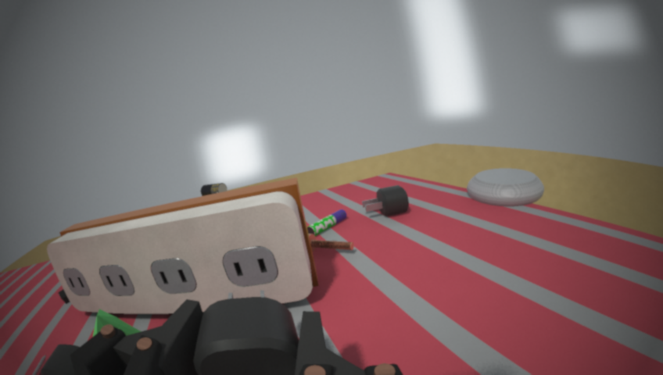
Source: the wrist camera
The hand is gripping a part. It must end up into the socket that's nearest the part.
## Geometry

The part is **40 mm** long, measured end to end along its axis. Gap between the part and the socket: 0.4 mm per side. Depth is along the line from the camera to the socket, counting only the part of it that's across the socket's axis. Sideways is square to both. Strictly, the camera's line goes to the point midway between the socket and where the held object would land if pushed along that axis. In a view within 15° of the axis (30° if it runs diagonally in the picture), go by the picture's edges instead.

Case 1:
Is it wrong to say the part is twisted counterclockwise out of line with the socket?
Yes

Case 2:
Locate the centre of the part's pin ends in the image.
[247, 297]

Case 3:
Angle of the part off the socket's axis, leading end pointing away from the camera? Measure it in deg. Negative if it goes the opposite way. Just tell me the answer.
5

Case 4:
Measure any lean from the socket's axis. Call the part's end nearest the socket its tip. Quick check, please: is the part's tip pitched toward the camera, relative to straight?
No

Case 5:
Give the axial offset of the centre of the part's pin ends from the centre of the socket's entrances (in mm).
27.7 mm

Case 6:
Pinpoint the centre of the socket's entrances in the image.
[250, 267]

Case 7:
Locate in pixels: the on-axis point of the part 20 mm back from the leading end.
[247, 329]

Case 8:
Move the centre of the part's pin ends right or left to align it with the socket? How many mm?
Left, 2.5 mm

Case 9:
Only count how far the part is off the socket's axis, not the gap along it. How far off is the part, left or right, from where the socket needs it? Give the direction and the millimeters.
2.5 mm right

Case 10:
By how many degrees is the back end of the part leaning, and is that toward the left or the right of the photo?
8°, toward the right.

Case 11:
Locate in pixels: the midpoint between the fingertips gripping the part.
[253, 330]

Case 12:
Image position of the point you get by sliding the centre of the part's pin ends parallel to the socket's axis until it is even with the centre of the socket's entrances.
[256, 264]

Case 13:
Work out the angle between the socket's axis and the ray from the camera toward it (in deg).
32 degrees

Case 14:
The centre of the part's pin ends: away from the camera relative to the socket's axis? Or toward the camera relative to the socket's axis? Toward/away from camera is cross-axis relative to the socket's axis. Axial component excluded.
Toward

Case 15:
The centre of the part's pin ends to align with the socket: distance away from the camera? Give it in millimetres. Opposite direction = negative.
2.8
